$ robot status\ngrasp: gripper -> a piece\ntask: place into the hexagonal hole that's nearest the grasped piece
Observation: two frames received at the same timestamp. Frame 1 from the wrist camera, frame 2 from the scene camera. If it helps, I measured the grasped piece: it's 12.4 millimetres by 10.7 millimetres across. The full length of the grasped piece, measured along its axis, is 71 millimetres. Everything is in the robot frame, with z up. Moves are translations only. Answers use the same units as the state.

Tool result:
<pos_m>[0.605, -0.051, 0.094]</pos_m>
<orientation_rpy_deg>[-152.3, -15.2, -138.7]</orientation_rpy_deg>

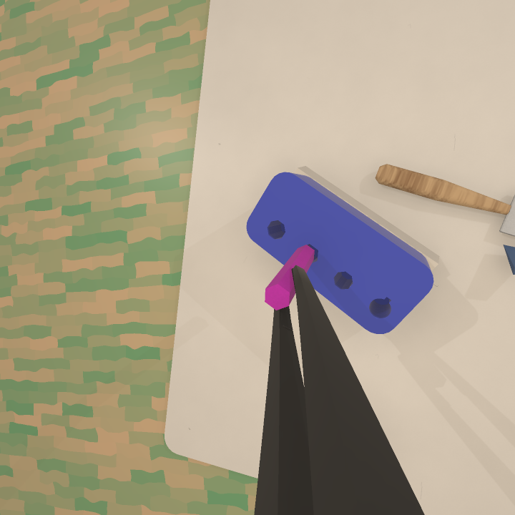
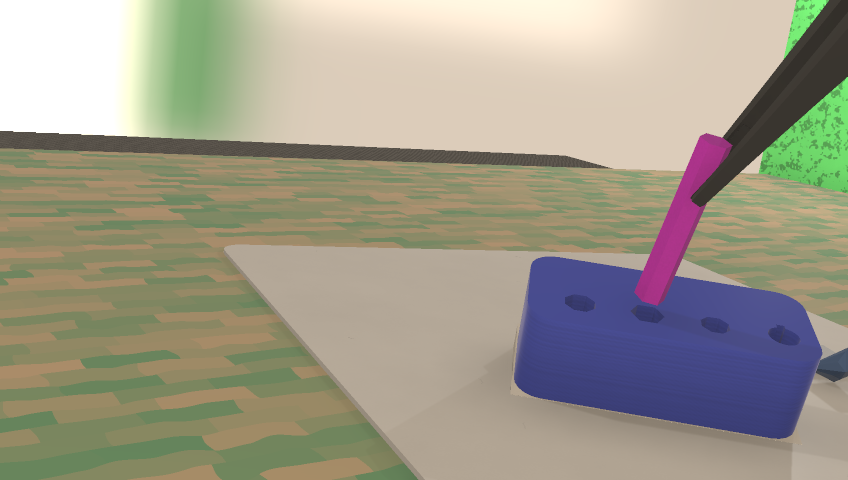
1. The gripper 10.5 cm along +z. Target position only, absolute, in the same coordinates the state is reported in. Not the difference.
[0.605, -0.051, 0.199]
